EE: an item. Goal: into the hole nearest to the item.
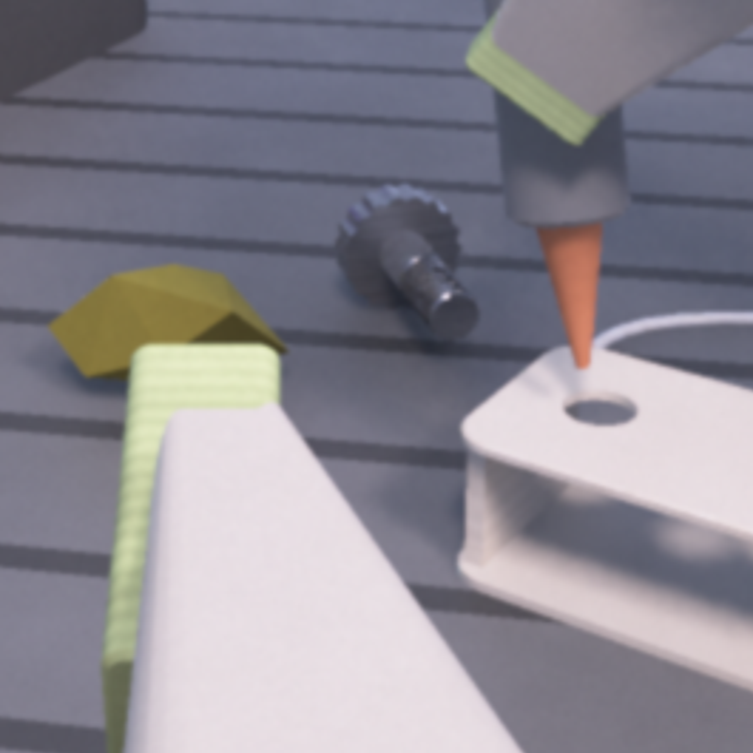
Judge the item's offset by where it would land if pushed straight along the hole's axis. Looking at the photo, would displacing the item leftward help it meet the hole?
No

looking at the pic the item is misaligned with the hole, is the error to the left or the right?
to the left

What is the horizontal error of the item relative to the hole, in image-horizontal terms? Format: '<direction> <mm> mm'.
left 2.8 mm

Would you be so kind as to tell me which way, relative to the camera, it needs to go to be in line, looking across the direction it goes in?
Away from the camera

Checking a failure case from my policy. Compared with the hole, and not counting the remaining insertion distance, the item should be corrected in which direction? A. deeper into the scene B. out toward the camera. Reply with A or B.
A

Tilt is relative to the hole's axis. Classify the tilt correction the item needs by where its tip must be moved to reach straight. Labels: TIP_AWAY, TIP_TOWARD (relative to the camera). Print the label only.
TIP_AWAY

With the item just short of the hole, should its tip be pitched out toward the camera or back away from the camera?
Back away from the camera

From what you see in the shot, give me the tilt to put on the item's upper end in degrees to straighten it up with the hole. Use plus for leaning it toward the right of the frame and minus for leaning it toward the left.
8°

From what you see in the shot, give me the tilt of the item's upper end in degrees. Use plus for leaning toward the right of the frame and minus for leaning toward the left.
-8°

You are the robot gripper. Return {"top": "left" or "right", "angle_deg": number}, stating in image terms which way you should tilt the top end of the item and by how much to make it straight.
{"top": "right", "angle_deg": 8}
